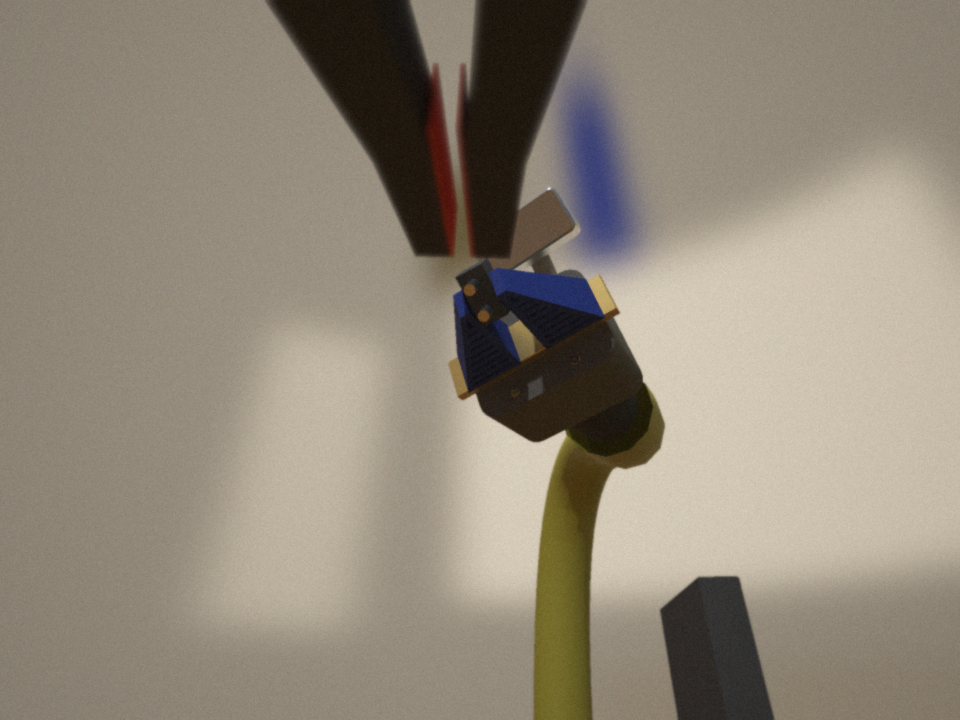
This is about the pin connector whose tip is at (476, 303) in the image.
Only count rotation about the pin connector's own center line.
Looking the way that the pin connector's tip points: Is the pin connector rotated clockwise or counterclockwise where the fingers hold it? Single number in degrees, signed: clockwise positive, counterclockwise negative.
-4
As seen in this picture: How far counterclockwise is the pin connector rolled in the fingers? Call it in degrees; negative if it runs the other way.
-4
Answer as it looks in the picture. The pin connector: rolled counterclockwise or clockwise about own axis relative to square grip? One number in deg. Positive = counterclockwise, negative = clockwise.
-4
